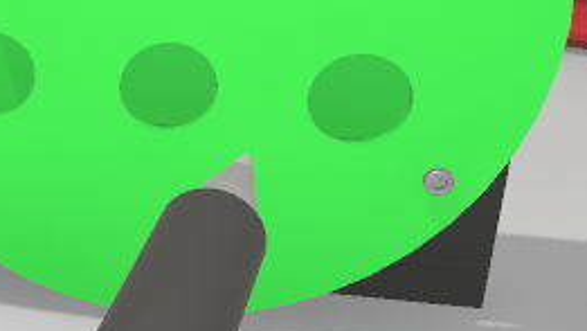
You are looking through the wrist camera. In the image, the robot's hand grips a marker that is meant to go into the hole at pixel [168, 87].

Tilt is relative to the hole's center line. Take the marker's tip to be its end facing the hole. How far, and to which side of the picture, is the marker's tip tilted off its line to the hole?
14° to the right
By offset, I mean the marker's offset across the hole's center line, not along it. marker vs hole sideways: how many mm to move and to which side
10.1 mm, left
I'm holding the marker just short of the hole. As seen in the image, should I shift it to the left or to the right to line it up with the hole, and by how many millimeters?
To the left, 10.1 mm
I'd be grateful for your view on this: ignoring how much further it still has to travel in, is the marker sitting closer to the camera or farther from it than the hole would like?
farther
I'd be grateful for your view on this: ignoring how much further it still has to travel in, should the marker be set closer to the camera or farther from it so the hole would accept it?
closer
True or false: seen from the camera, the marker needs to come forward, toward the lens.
True
